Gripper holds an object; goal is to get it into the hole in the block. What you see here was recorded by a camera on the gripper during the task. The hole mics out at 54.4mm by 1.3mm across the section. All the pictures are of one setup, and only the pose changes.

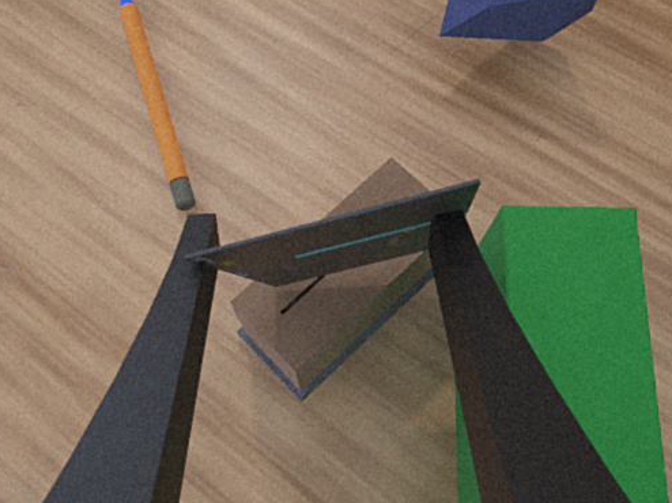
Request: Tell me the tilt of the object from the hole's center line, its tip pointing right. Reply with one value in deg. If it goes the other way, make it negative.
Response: 5.5
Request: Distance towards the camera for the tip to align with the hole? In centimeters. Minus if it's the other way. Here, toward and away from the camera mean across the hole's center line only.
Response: -0.47
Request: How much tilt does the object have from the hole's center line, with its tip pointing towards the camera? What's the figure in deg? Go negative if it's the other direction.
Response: -13.8
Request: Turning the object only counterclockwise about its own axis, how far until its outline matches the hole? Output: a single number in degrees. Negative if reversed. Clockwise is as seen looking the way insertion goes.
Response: 31.6
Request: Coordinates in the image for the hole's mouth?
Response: (345, 254)

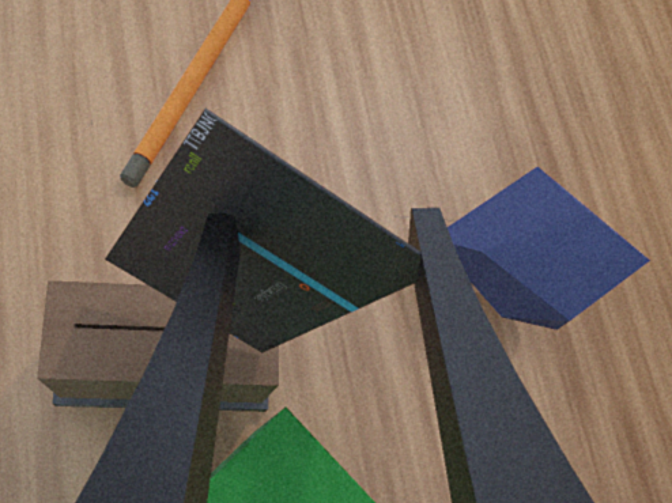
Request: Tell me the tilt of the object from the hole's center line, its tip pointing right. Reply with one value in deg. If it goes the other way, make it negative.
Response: -16.8
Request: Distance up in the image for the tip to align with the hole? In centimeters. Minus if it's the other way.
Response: -0.49
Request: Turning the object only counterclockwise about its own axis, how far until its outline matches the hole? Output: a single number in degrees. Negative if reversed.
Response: 24.6
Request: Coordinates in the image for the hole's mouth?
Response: (166, 329)

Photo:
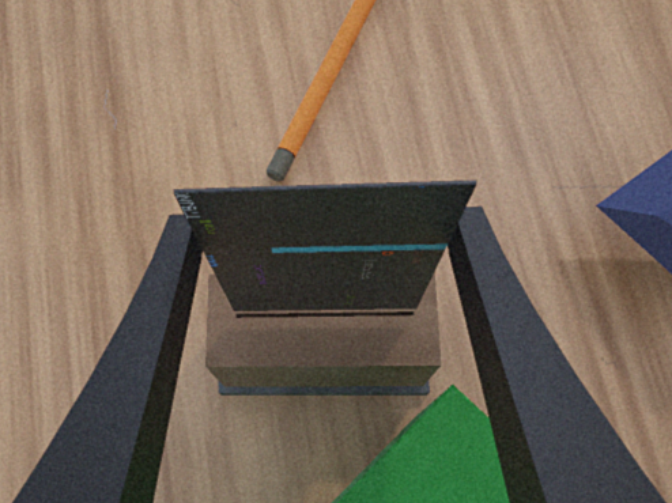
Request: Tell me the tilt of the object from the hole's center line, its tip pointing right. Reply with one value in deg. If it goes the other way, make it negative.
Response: 0.0
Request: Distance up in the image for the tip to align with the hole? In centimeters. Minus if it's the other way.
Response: 0.00
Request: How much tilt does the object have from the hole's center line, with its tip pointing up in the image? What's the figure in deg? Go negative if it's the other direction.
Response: 0.0
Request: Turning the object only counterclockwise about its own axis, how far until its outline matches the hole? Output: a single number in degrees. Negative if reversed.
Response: 0.0
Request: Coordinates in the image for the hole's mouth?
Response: (324, 314)

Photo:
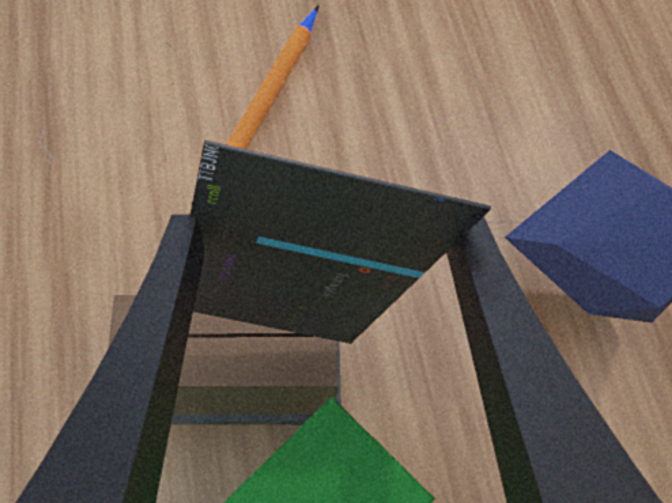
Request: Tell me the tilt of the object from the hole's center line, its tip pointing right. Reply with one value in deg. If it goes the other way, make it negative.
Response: -14.2
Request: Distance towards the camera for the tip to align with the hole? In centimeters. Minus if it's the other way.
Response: -0.38
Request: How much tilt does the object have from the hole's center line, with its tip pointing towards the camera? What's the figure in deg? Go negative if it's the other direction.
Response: -5.0
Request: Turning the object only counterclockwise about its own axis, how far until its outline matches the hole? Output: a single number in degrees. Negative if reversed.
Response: 7.3
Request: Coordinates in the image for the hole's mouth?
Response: (224, 335)

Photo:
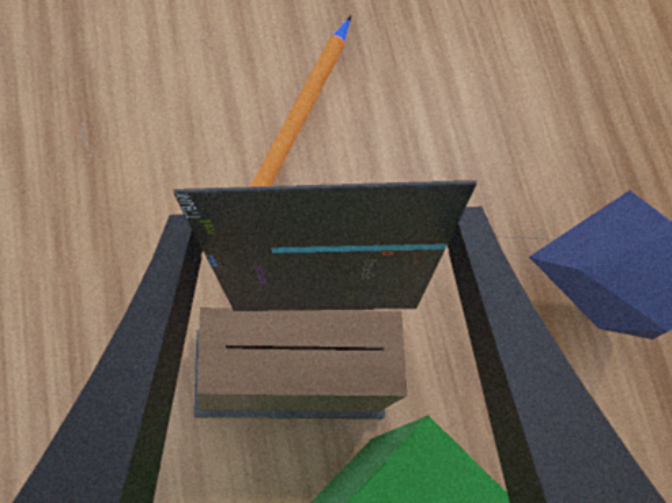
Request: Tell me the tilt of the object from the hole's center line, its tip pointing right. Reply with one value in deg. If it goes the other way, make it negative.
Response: 8.9
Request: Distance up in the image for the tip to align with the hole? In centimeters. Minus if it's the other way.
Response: -0.46
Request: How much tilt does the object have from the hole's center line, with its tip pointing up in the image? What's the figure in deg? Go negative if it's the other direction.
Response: 0.7
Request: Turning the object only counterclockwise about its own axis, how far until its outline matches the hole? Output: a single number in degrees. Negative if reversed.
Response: 0.6
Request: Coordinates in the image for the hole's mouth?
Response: (305, 348)

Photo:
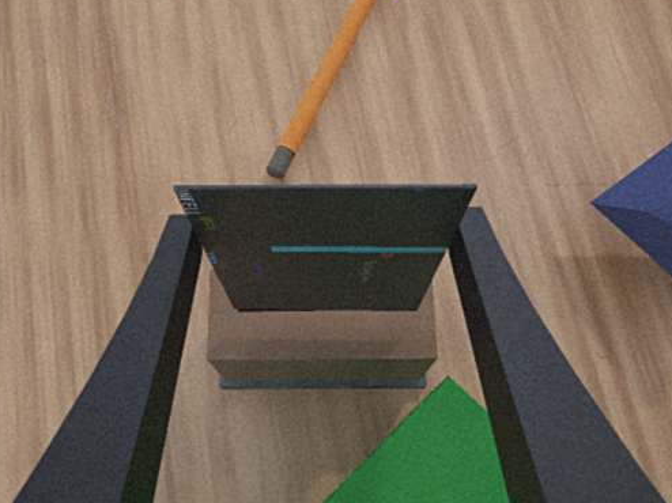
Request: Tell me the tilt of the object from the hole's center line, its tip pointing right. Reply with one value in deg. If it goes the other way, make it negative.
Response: 0.0
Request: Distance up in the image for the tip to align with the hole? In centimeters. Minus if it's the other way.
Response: 0.29
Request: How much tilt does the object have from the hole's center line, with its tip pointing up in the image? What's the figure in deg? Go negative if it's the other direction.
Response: 0.0
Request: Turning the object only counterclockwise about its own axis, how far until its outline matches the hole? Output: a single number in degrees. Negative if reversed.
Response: 1.6
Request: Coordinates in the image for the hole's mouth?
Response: (323, 308)

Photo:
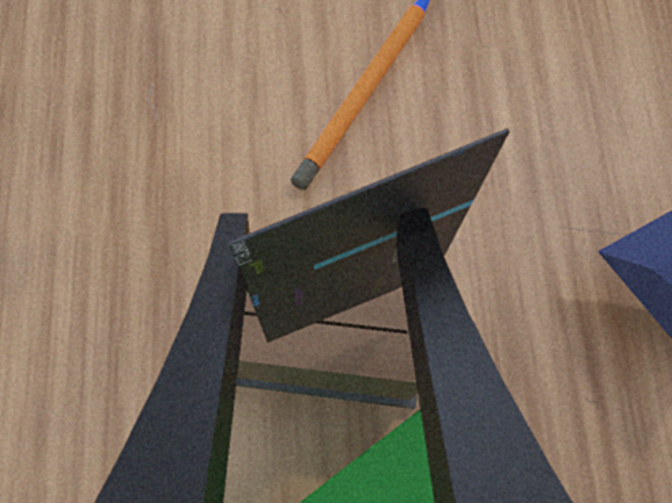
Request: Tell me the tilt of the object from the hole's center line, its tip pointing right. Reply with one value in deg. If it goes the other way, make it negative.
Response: -0.2
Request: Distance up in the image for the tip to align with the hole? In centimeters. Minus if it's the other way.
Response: 0.09
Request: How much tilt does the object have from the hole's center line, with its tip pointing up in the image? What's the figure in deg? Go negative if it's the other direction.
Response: 0.4
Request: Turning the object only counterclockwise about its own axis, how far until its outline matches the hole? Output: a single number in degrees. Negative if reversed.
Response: -30.0
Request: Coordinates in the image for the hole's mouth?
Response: (323, 322)

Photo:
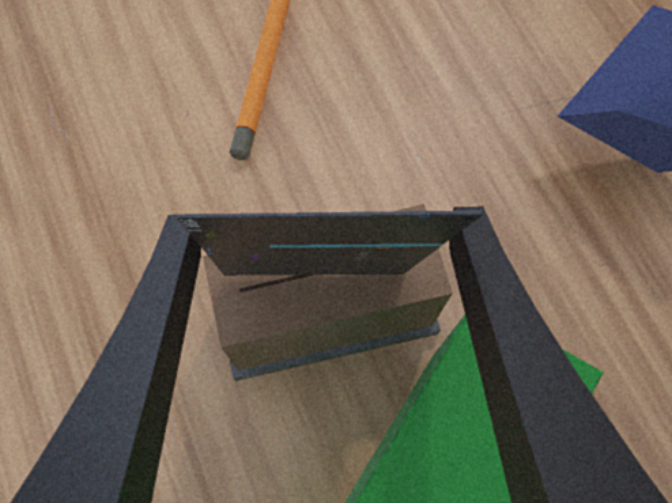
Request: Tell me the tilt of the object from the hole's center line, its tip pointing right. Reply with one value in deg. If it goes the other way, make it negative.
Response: -2.5
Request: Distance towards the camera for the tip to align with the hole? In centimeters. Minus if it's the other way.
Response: -0.14
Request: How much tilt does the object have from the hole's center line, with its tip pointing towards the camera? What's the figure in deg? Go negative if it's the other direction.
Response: -10.7
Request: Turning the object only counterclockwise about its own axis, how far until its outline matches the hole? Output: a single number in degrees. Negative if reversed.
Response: 12.8
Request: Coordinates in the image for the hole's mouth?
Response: (327, 270)
